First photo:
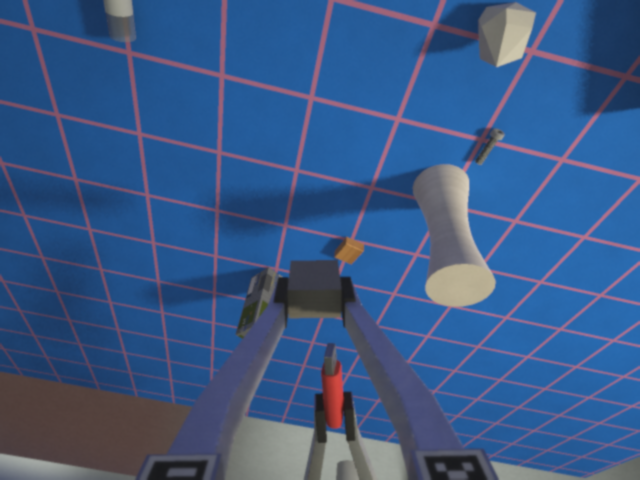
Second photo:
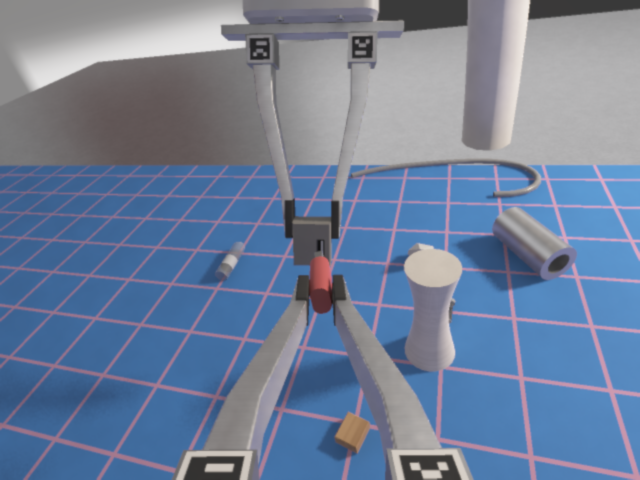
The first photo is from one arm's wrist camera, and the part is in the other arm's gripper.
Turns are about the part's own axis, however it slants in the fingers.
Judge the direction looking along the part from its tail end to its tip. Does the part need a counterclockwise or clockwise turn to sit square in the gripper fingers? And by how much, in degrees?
Clockwise, 12°
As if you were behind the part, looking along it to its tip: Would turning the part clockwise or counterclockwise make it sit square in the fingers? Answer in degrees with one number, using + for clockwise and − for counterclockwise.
+12
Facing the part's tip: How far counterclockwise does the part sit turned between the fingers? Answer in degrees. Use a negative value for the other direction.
-12
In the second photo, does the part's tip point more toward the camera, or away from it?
Away
